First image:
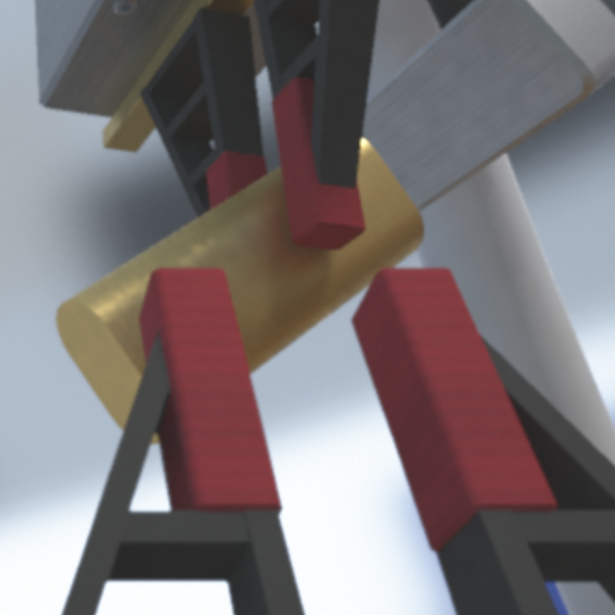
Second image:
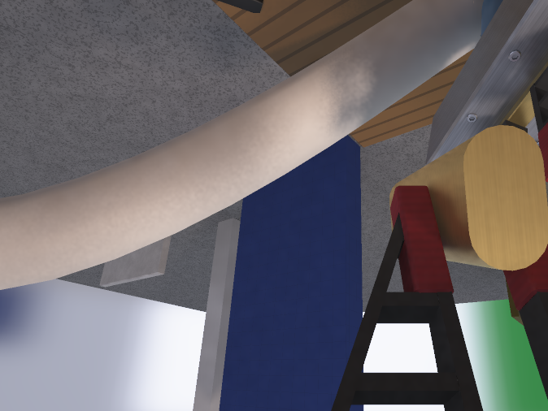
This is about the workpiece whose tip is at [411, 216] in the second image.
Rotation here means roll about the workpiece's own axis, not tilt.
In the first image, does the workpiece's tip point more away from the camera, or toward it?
toward
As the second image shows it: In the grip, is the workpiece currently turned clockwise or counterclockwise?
counterclockwise
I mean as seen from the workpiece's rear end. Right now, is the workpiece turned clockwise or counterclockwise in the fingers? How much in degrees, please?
4 degrees counterclockwise
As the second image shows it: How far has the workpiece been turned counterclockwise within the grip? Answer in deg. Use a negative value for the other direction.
4
